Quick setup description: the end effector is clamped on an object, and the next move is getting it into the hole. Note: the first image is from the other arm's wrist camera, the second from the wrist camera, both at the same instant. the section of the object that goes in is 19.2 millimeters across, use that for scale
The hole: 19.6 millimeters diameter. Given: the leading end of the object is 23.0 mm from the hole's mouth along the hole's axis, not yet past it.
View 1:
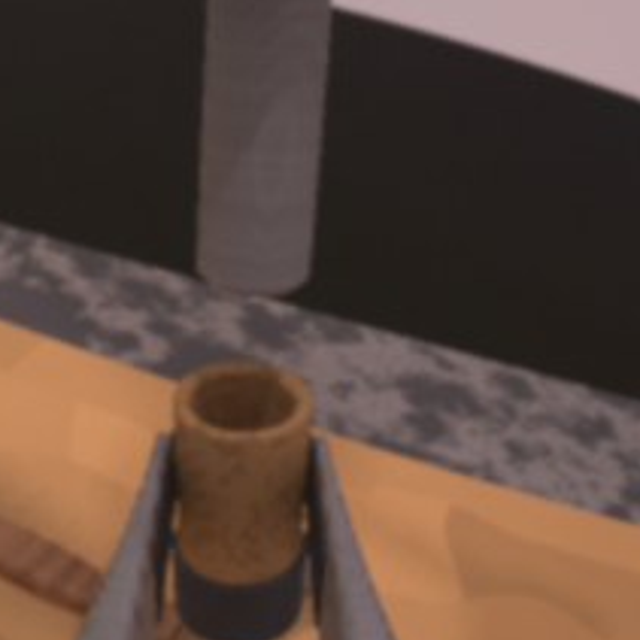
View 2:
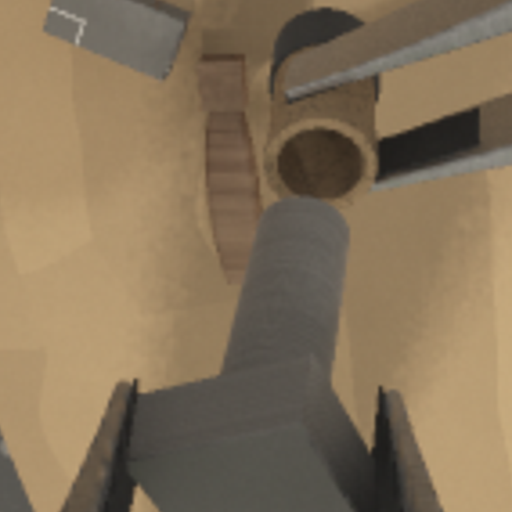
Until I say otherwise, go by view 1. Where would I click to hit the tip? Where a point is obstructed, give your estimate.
(252, 278)
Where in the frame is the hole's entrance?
(242, 396)
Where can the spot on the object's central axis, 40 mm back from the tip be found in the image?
(267, 45)
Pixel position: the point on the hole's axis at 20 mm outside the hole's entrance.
(244, 300)
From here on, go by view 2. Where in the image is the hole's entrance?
(320, 168)
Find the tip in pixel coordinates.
(304, 229)
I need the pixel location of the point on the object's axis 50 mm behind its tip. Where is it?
(270, 406)
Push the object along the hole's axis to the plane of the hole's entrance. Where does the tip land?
(308, 167)
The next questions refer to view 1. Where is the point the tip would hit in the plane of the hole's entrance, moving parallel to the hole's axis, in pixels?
(249, 389)
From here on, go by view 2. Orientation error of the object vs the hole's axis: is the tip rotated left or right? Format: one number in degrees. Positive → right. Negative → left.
+4
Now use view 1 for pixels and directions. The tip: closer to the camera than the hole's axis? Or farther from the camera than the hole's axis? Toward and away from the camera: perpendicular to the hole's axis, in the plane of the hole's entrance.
Farther
